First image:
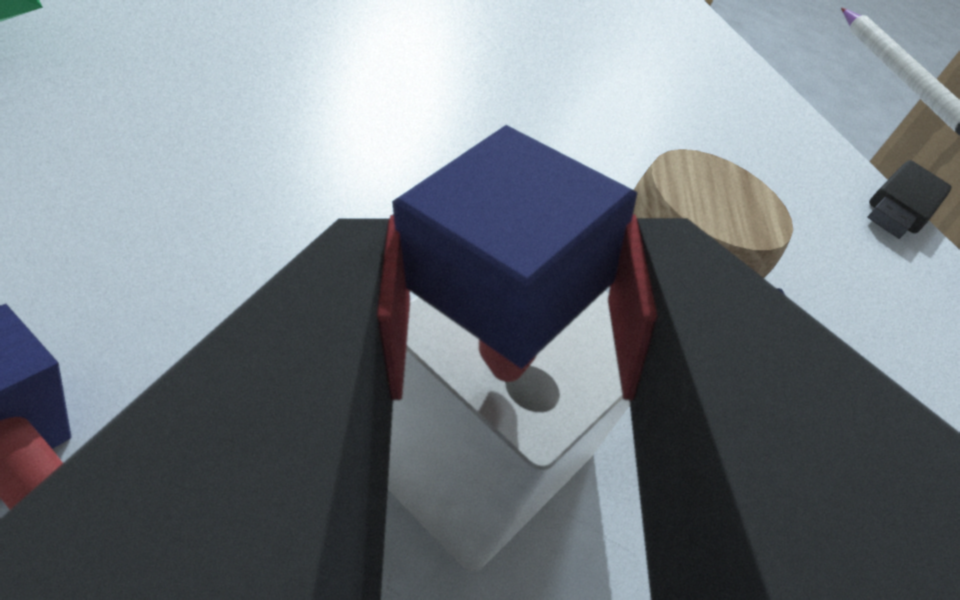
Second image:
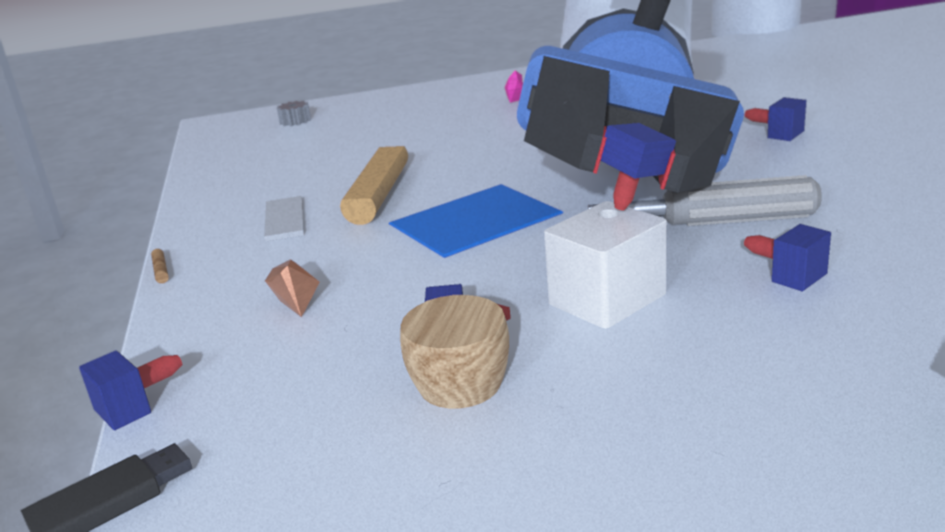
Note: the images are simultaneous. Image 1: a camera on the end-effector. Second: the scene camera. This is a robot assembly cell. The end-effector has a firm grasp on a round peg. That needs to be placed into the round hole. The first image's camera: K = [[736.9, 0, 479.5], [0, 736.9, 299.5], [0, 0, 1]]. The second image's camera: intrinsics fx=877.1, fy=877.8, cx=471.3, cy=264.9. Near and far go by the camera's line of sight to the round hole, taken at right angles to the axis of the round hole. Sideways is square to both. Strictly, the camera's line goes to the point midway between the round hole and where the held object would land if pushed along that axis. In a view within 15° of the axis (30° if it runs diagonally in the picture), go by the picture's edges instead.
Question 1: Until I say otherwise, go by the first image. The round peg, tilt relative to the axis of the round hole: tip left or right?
right
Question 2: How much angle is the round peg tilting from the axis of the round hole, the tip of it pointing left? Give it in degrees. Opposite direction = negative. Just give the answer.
-14
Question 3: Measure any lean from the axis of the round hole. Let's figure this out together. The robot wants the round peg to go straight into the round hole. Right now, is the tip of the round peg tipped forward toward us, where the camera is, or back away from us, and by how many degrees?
Back away from us, 9 degrees.
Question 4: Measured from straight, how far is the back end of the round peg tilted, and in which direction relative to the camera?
9°, toward the camera
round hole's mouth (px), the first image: (532, 388)
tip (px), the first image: (507, 368)
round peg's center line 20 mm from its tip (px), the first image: (512, 269)
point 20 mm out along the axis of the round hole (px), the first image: (586, 294)
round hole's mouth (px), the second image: (608, 213)
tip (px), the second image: (619, 207)
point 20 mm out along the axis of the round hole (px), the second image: (606, 166)
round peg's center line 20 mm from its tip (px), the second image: (633, 161)
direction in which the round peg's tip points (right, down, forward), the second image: [-0.20, 0.88, 0.44]
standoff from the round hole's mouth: 2.6 mm
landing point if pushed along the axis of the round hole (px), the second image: (619, 213)
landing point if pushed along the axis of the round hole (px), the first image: (501, 379)
